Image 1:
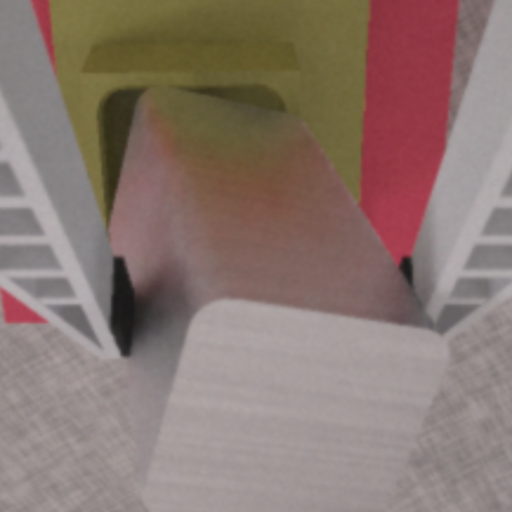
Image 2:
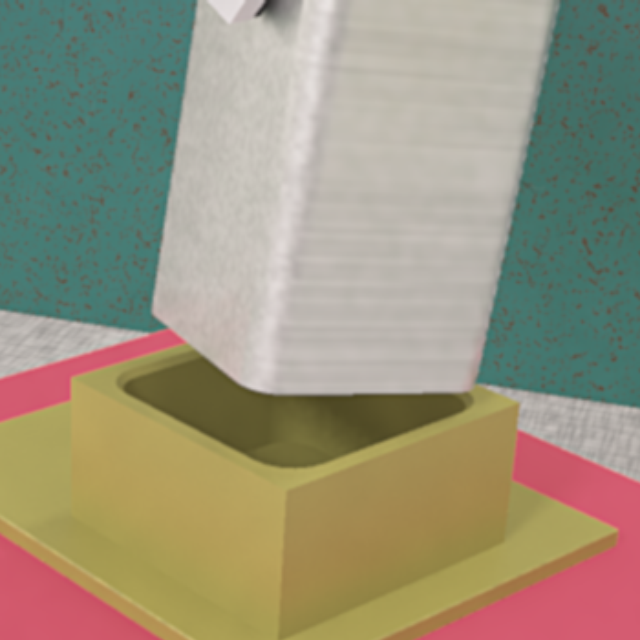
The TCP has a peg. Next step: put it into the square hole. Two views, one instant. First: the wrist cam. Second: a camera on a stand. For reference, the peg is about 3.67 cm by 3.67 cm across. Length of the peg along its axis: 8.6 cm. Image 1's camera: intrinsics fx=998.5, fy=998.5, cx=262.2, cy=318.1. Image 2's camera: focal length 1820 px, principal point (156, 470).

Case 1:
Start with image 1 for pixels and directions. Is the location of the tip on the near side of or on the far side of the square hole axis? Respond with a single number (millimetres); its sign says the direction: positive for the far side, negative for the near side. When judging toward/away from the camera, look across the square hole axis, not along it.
-0.6

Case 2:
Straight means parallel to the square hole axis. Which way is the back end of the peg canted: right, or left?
It's canted right.

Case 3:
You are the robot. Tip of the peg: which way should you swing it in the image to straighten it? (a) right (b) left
a

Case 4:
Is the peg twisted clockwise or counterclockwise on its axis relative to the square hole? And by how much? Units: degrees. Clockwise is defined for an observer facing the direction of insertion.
16 deg clockwise

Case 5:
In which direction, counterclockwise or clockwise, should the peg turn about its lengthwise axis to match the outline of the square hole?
Counterclockwise

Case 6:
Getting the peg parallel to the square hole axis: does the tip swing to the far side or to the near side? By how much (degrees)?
0 deg

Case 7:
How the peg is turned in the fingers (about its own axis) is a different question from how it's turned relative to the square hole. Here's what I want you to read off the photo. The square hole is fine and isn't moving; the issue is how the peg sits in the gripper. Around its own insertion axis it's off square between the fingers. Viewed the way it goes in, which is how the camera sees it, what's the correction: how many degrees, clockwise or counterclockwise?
16 degrees counterclockwise

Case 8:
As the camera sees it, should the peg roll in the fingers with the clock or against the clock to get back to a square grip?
against the clock

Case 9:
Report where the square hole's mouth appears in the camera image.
(194, 174)

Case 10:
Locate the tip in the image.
(208, 183)

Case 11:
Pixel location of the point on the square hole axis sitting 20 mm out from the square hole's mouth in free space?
(192, 212)

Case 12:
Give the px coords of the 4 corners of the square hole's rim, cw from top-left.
(99, 90), (282, 88), (280, 251), (113, 254)

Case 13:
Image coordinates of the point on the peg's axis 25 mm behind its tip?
(226, 234)

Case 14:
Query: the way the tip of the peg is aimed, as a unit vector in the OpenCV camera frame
[-0.18, -0.51, 0.84]

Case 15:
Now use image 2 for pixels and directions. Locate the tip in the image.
(309, 347)

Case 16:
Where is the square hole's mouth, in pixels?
(293, 389)

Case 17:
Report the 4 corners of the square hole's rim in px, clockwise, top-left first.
(107, 379), (298, 321), (483, 400), (287, 472)

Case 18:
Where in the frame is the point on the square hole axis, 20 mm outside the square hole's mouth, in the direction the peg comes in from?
(301, 256)

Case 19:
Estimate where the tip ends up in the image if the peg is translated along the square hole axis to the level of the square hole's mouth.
(307, 383)

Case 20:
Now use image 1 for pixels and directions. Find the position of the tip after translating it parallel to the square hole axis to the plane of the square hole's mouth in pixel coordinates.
(208, 173)

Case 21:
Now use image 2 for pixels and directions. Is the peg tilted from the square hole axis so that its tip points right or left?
Left

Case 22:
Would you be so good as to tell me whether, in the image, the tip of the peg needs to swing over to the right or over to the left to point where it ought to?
It needs to swing 7° over to the right.
